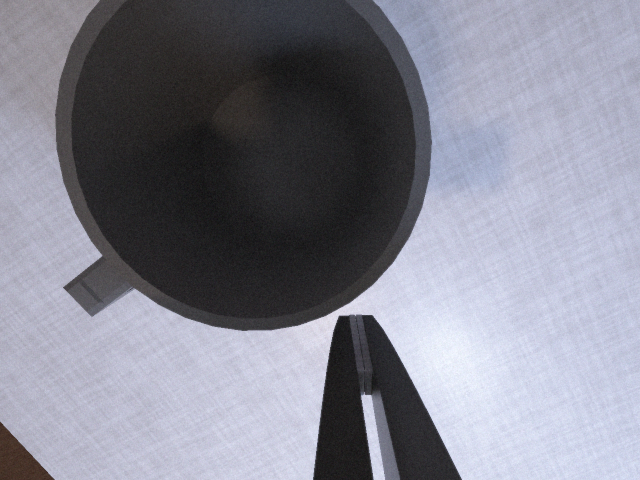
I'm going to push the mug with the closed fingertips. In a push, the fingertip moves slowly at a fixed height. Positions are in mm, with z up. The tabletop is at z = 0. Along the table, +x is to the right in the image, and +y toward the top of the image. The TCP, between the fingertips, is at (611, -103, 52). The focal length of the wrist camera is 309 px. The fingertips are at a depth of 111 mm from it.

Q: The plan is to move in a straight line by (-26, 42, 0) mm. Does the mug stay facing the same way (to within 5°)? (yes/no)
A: yes

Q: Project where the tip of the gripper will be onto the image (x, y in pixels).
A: (279, 207)

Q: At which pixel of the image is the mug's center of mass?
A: (263, 173)

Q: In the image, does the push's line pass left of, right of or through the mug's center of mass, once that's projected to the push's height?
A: Through it

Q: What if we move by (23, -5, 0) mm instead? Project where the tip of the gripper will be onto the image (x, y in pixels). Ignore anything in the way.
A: (417, 336)
